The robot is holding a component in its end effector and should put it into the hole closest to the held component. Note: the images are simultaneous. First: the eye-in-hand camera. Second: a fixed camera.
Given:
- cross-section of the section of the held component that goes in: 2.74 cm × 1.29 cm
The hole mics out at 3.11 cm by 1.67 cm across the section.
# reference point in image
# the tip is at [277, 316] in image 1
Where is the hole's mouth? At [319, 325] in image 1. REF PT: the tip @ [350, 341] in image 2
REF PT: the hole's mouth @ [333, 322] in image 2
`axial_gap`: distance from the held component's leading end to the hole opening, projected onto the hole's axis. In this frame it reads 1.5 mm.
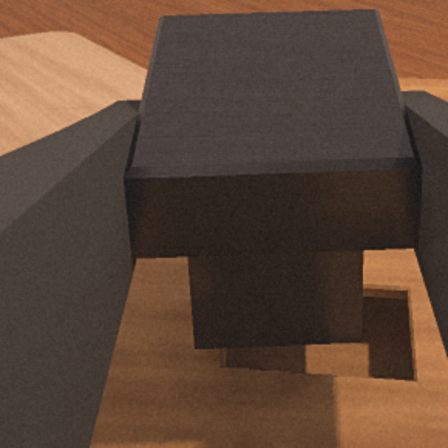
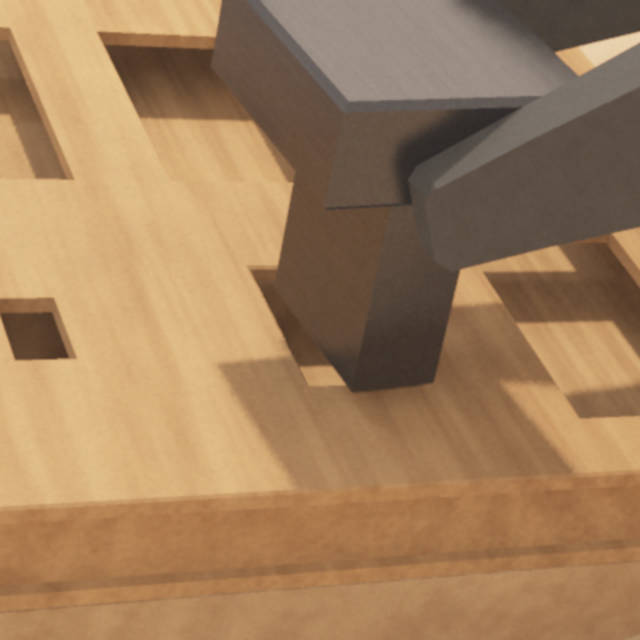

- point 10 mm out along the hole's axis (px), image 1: [319, 281]
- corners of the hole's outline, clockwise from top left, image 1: [236, 278], [407, 288], [414, 379], [222, 364]
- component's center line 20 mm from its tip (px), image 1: [275, 225]
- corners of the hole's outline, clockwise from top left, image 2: [249, 266], [354, 266], [421, 380], [310, 384]
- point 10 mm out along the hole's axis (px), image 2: [345, 264]
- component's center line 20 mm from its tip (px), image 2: [376, 221]
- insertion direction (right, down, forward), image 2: [-0.24, 0.83, 0.51]
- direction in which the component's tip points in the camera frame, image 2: [-0.24, 0.83, 0.51]
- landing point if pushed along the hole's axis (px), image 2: [348, 349]
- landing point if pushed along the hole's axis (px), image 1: [277, 322]
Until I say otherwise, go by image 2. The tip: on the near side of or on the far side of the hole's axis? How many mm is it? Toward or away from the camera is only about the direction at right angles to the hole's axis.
6.6 mm to the near side
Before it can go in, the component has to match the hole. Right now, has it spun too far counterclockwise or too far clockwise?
counterclockwise
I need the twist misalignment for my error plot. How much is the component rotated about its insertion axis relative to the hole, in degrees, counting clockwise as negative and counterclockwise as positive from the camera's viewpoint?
7°
